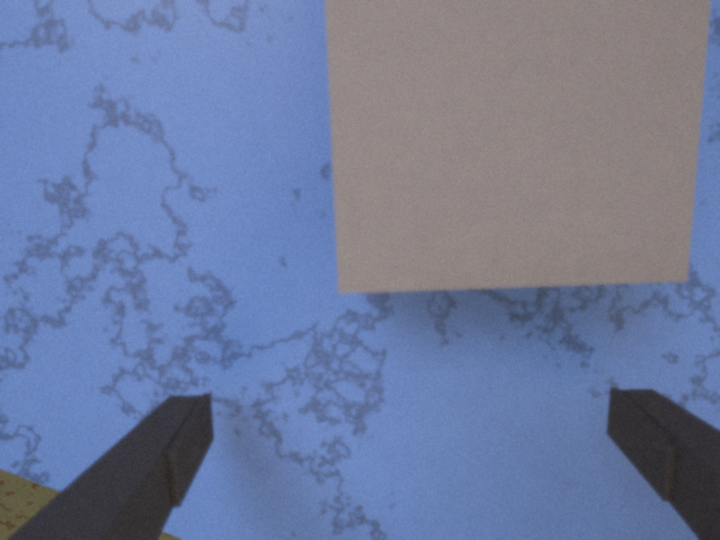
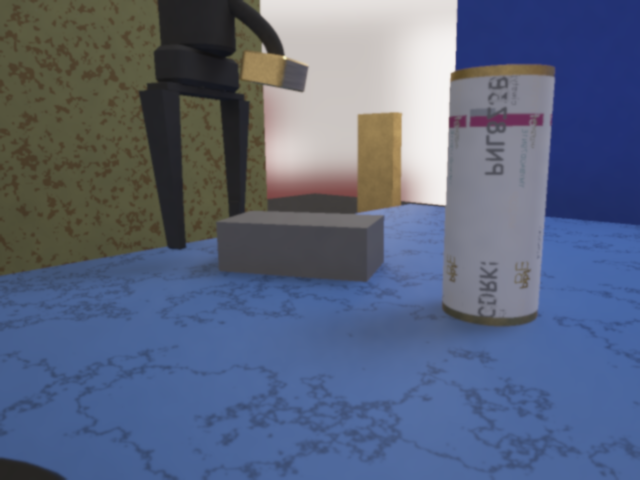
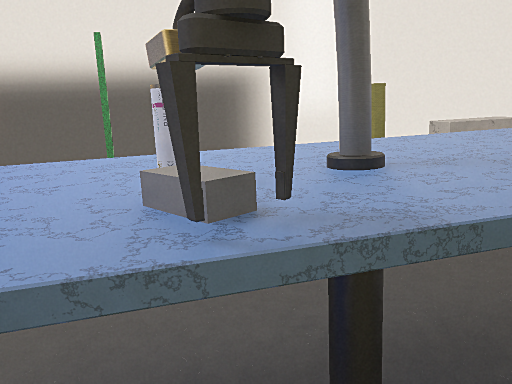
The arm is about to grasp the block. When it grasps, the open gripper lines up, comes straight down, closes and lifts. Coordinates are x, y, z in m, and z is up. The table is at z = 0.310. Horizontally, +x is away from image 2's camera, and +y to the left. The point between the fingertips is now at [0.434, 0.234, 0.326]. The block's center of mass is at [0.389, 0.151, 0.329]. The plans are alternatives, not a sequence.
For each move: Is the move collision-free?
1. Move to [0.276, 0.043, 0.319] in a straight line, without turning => No.
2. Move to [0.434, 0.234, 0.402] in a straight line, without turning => Yes.
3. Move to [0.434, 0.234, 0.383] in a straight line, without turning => Yes.
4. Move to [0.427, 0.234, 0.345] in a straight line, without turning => Yes.
